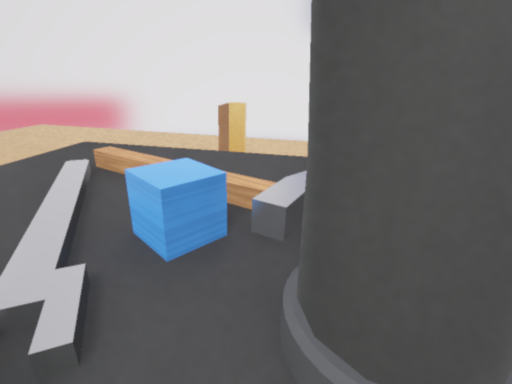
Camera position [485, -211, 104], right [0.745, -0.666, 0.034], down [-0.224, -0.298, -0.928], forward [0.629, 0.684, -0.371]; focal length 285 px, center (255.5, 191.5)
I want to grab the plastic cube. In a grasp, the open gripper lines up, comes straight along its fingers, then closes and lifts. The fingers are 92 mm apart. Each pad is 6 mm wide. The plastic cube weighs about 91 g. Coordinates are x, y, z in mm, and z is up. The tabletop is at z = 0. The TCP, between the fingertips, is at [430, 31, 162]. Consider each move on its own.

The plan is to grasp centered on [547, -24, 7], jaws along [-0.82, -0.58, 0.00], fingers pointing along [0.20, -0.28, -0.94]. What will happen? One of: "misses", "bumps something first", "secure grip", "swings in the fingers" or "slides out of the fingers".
slides out of the fingers

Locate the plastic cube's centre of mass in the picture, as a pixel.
[178, 203]

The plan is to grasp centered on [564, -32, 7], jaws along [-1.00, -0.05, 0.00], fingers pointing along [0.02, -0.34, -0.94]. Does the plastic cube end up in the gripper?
Yes

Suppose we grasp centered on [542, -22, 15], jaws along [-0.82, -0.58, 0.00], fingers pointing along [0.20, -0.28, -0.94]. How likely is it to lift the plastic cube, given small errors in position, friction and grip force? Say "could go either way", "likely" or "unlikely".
unlikely

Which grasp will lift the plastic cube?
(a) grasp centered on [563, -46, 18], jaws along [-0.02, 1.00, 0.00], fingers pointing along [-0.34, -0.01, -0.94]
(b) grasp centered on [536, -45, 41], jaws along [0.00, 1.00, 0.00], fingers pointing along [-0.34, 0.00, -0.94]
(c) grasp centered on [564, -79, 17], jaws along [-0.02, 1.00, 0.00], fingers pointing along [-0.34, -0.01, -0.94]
(a)

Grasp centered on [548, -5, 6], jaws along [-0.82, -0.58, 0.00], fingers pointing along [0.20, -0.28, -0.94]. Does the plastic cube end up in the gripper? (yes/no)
no

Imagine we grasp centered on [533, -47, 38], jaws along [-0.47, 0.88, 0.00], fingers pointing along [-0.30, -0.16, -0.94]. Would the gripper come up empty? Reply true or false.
true

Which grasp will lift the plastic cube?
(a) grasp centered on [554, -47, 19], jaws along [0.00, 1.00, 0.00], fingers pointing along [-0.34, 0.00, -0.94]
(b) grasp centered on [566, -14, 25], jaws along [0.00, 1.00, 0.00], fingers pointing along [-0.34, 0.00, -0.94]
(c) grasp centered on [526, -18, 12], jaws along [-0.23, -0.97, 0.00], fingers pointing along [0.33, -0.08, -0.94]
(a)

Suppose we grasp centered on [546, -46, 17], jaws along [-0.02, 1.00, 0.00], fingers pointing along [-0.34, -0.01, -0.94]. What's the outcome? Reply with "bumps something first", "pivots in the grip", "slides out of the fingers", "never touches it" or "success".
success
